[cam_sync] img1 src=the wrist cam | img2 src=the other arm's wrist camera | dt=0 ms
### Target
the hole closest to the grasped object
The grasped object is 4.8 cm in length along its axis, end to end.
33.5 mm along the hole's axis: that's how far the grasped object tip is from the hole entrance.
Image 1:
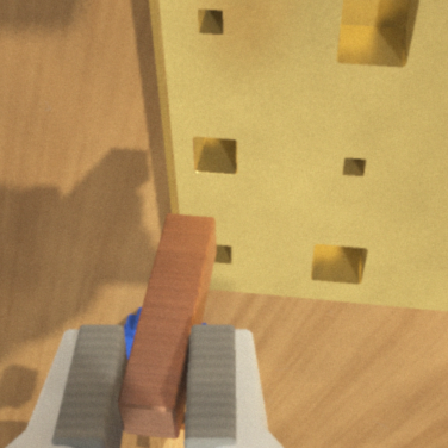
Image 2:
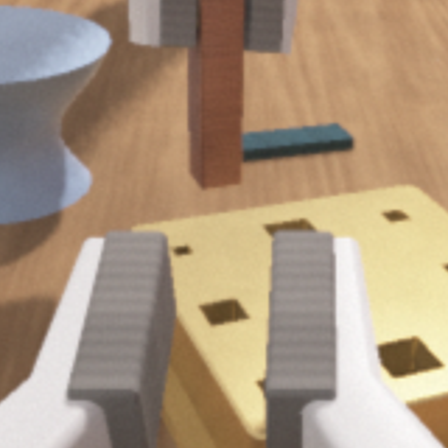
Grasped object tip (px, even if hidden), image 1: (192, 231)
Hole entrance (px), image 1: (215, 156)
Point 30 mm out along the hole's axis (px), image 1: (196, 243)
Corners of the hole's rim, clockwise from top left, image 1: (193, 137), (236, 140), (236, 175), (195, 172)
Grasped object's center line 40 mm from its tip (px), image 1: (156, 387)
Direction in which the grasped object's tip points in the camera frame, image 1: [0.14, -0.82, 0.56]
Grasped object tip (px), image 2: (215, 179)
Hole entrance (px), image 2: (224, 311)
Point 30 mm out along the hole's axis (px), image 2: (224, 204)
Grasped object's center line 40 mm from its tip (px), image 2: (215, 13)
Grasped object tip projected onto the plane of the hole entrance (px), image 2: (215, 297)
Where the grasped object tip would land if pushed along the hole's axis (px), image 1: (215, 132)

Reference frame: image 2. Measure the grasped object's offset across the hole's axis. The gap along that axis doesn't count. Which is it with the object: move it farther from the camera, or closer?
Move it closer to the camera, 6.6 mm.

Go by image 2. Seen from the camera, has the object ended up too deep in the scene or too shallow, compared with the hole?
Too deep

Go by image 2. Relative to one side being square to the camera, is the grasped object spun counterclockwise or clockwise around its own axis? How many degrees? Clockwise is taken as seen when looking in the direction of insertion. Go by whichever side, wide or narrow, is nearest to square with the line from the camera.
Can't tell exactly from this view: somewhere between 5.0 degrees counterclockwise and 36.0 degrees counterclockwise. I'd look again from closer, or from another side.

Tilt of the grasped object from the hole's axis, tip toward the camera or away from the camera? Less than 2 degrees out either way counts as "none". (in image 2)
none
